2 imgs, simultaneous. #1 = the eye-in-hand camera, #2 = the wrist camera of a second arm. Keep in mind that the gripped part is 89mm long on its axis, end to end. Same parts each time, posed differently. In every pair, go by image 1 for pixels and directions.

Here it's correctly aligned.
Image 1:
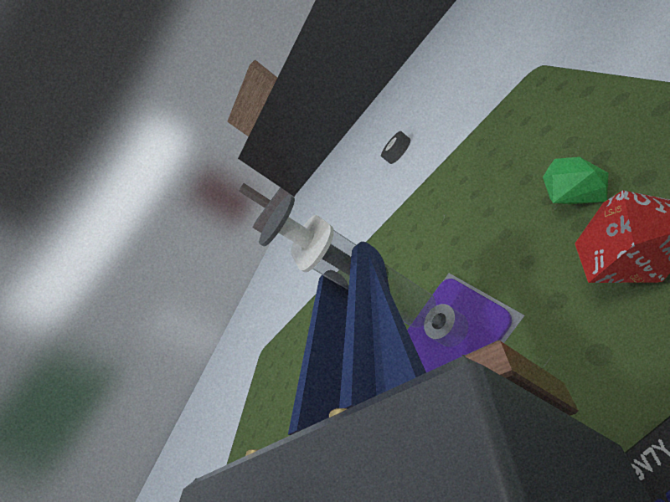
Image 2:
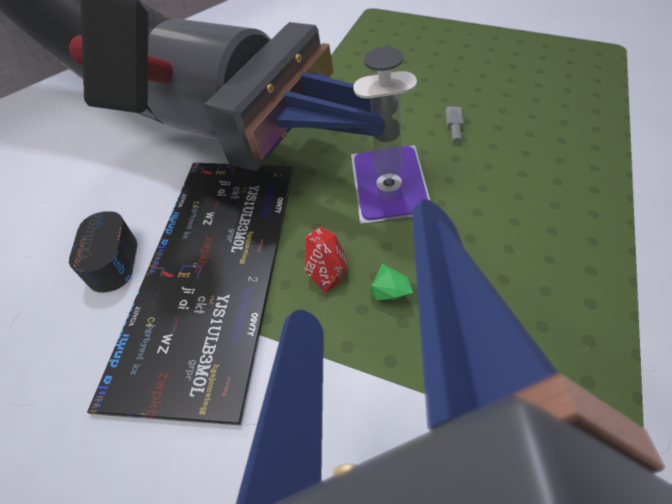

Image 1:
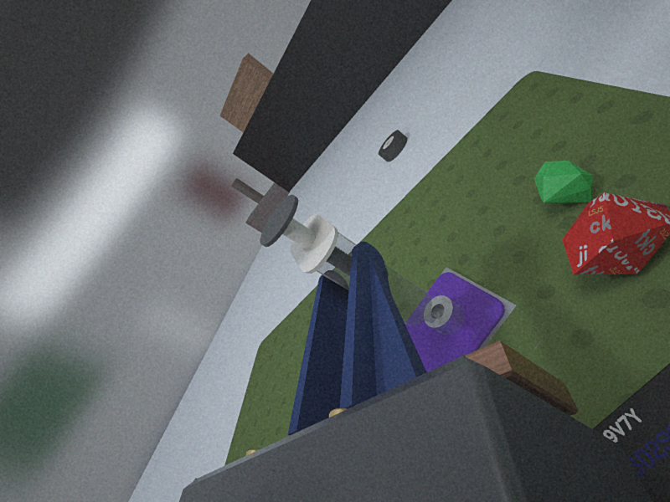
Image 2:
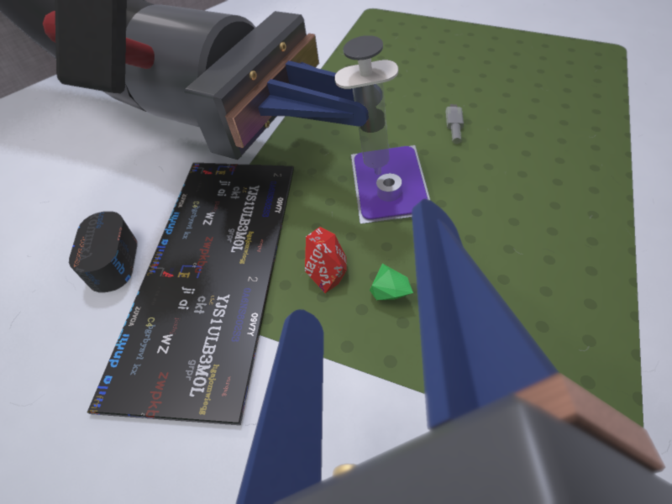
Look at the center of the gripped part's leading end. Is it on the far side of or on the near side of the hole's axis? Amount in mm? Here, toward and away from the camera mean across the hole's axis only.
6.4 mm to the near side

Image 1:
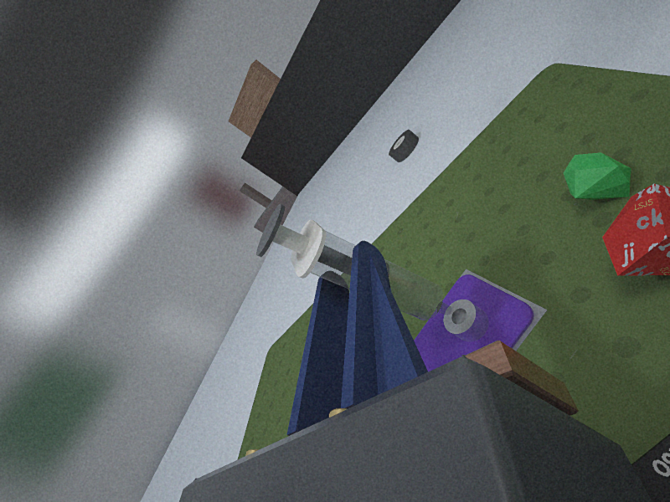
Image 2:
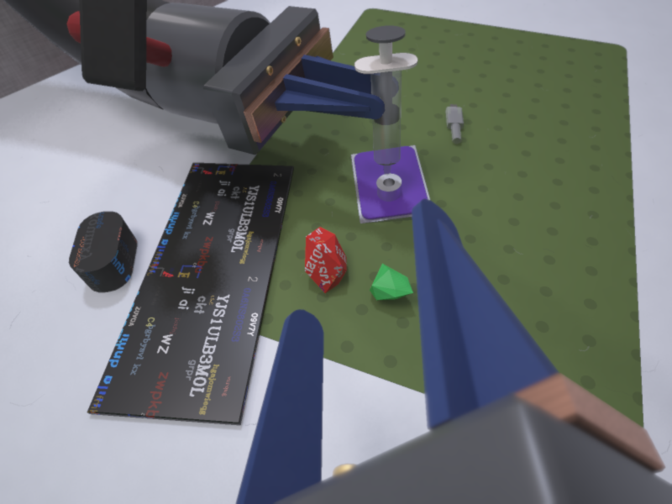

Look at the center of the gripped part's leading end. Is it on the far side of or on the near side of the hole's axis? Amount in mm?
0.9 mm to the near side

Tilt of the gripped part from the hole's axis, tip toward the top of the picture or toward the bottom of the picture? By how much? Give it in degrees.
7° up

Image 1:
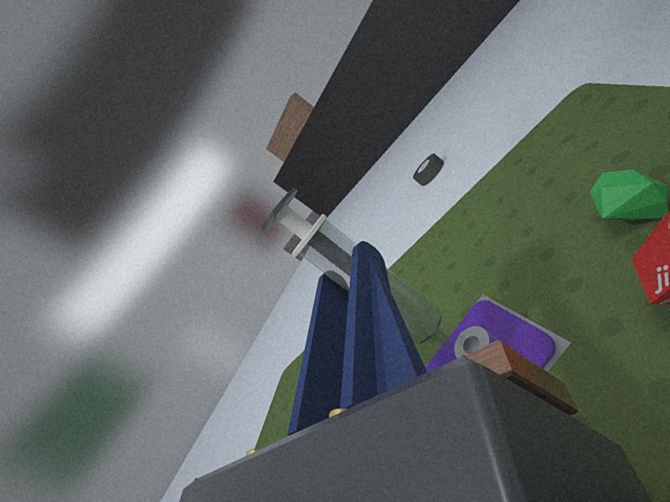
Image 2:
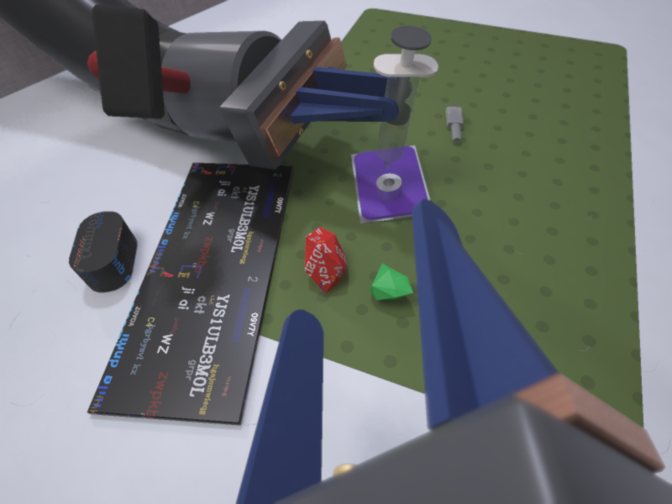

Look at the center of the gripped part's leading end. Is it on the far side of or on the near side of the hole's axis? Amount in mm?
0.1 mm to the far side

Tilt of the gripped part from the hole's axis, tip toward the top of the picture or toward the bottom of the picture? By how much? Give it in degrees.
4° down
